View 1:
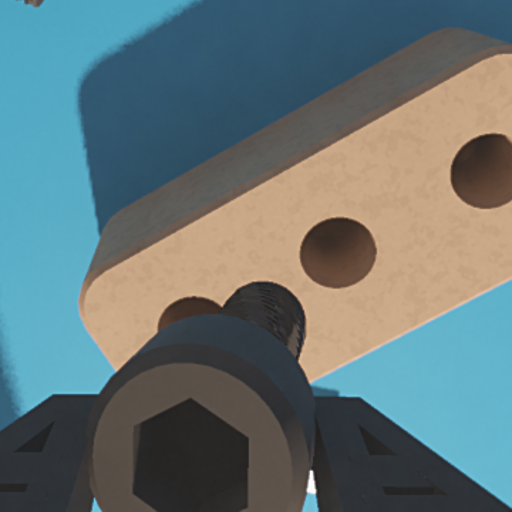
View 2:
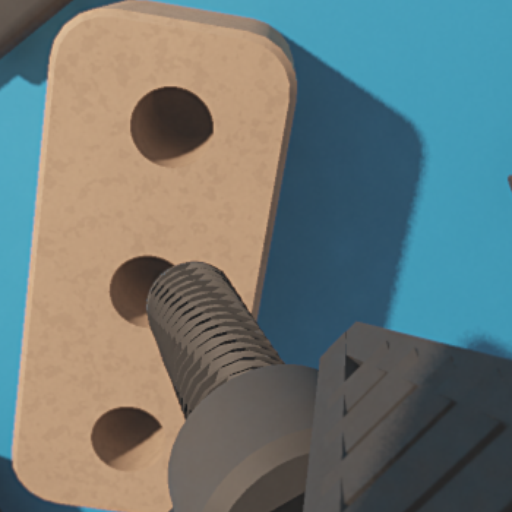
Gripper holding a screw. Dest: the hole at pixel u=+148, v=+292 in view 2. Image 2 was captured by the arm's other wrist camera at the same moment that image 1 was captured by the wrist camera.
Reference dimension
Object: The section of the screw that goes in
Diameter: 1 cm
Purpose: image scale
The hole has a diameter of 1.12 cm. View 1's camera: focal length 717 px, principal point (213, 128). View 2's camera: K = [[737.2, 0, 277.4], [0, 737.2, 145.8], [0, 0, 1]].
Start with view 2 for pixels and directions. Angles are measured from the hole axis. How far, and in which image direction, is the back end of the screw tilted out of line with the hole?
17.8° to the right
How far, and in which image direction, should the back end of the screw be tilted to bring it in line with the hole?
17.8° to the left
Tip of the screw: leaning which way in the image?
Left
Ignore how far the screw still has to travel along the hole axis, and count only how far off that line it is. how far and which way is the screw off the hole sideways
5.1 mm right
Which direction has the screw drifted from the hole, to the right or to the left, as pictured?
It has drifted to the right.
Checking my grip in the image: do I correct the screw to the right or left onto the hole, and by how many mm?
Left, 5.1 mm
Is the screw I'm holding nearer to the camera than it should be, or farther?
It's nearer than it should be.
